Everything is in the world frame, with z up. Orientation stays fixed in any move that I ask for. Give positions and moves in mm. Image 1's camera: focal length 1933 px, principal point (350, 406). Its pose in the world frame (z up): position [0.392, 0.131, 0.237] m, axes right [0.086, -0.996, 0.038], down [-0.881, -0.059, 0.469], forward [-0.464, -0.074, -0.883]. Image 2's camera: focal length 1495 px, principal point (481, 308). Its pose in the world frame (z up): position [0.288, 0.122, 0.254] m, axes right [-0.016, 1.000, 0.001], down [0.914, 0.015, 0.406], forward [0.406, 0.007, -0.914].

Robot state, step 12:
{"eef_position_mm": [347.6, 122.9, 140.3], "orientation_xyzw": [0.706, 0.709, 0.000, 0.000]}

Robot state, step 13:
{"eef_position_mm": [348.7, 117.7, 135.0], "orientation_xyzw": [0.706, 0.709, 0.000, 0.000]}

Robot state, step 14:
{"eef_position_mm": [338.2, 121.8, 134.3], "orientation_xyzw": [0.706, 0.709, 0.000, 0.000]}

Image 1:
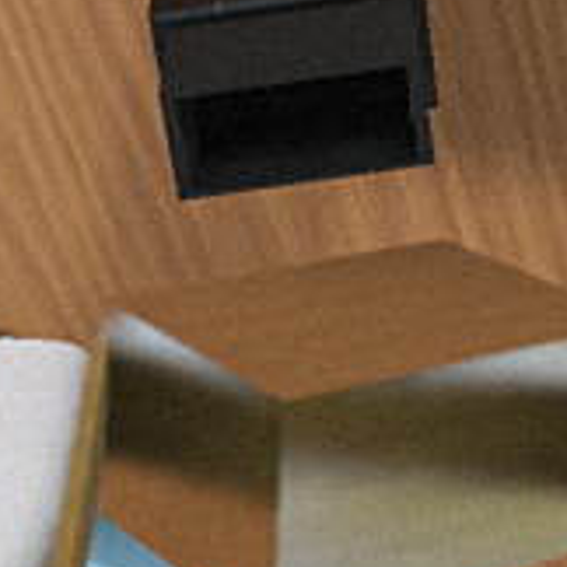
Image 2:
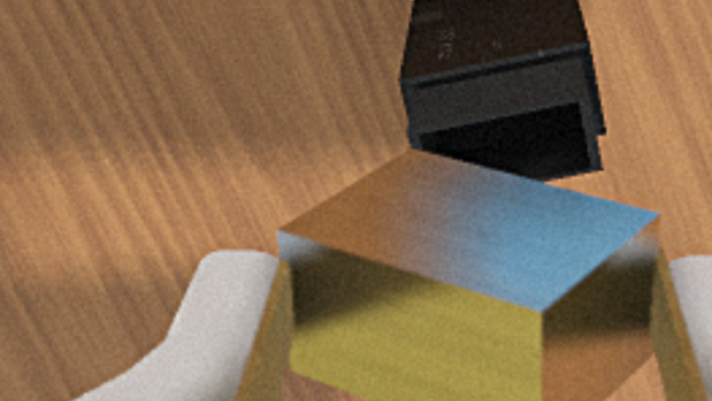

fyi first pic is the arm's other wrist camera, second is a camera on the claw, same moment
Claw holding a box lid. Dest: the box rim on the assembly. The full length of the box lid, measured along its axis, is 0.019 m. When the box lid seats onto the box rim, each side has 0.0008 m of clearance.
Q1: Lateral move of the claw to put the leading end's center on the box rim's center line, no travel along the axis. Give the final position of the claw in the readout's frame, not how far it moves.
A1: [341.0, 120.1, 134.3]
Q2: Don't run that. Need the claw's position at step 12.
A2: [347.6, 122.9, 140.3]
